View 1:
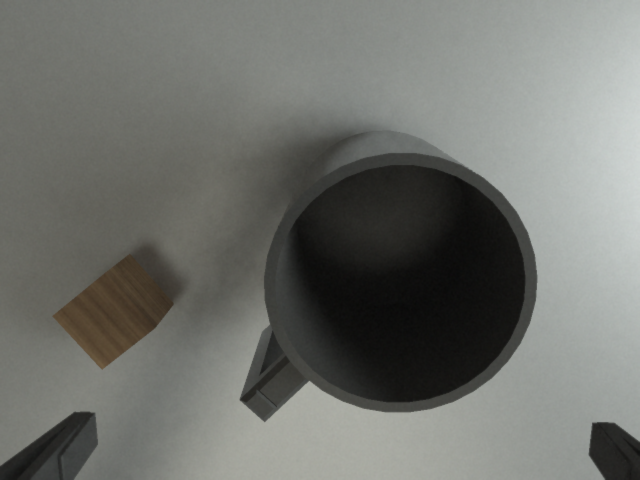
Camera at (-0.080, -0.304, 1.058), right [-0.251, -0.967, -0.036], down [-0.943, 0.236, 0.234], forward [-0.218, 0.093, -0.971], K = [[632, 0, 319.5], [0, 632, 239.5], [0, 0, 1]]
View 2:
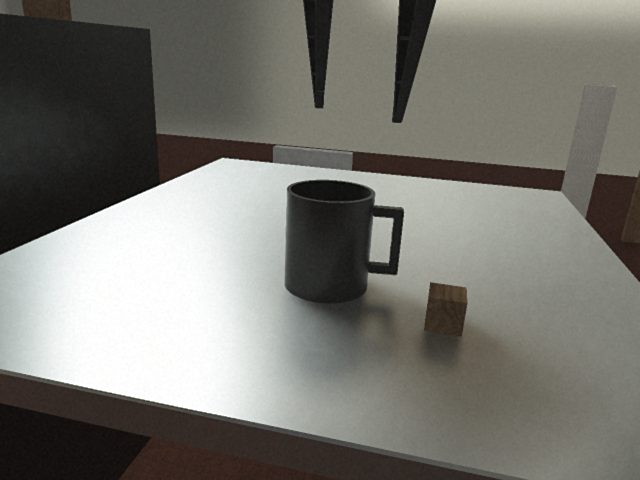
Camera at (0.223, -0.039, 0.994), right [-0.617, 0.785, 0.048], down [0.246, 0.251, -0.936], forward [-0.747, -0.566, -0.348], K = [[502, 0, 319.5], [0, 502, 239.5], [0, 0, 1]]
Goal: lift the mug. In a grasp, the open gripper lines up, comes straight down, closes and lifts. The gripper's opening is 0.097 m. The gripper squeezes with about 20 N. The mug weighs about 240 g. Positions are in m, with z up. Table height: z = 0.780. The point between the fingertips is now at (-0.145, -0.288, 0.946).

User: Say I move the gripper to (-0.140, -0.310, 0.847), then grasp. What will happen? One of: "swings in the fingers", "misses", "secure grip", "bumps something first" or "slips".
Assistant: secure grip

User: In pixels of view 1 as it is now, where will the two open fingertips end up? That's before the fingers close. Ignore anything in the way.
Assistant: (259, 253) and (542, 256)

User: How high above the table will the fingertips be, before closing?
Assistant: 0.067 m

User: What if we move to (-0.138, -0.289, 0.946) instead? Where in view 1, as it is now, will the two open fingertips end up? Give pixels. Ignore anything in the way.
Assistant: (91, 395) and (590, 405)
